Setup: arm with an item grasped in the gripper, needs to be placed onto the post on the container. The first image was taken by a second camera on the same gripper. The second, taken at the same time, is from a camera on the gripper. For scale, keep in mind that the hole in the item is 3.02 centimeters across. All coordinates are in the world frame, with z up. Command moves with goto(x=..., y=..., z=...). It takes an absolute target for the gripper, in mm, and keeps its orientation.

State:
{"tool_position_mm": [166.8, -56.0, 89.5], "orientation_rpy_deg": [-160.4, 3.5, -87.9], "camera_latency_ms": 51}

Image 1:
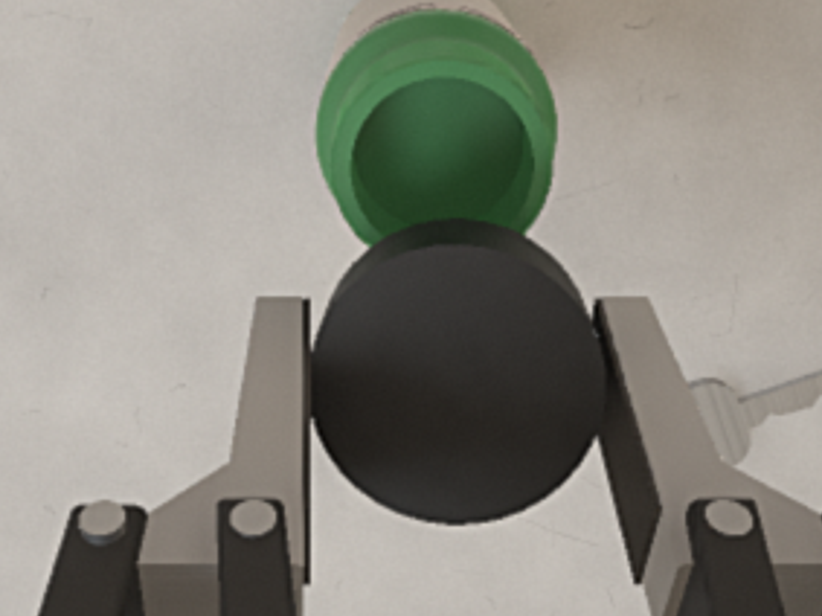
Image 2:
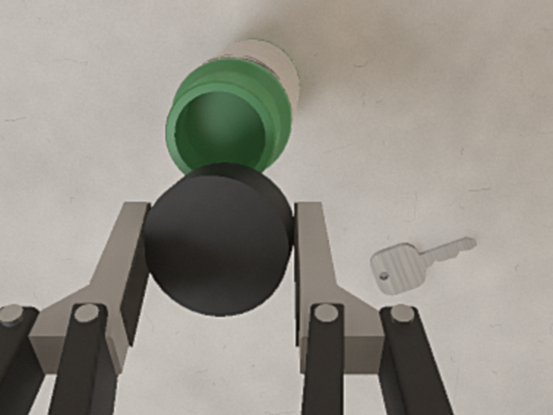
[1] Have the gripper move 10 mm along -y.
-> goto(x=166.8, y=-66.0, z=89.5)

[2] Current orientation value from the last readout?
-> [-160.4, 3.5, -87.9]
